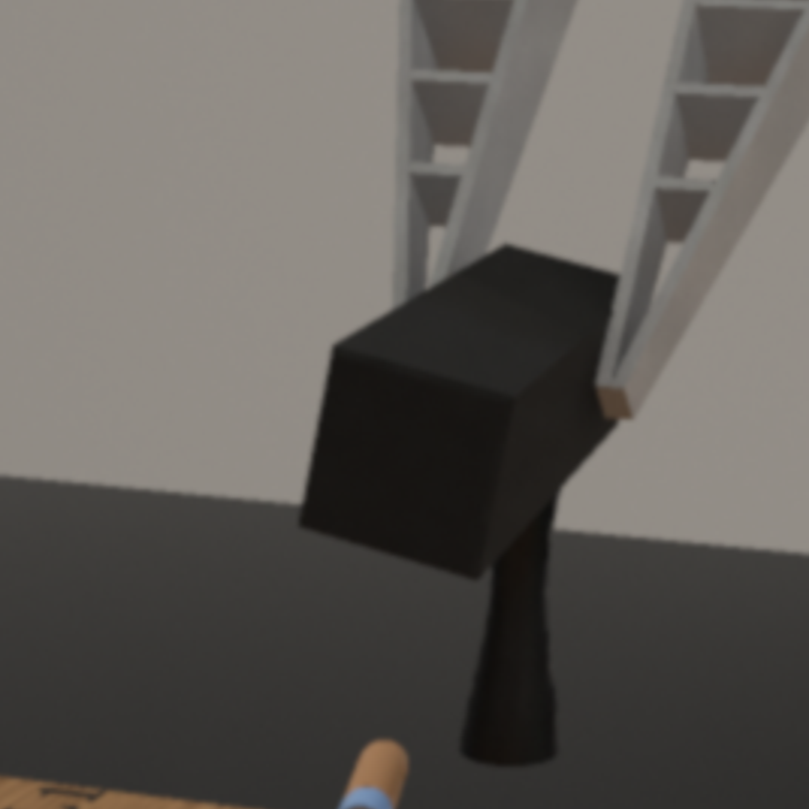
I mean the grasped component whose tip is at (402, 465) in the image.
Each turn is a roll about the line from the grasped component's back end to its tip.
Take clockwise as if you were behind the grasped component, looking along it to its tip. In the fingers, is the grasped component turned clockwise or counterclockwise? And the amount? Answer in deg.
Counterclockwise, 11°
